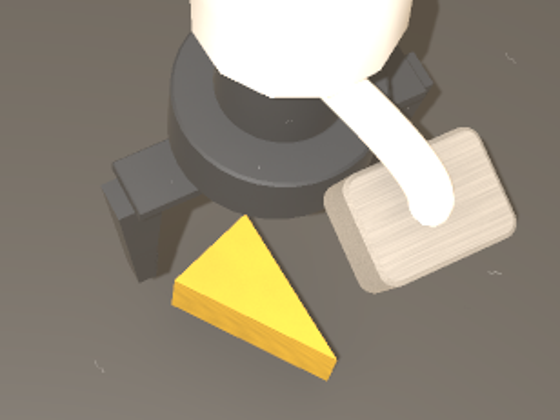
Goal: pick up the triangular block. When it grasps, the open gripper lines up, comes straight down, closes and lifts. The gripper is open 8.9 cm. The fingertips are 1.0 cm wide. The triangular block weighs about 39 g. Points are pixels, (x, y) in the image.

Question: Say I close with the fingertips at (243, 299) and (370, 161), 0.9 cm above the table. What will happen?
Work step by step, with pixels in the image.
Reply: Way in: a finger hits the triangular block at (254, 292).
Answer: A finger hits the triangular block on the way in.
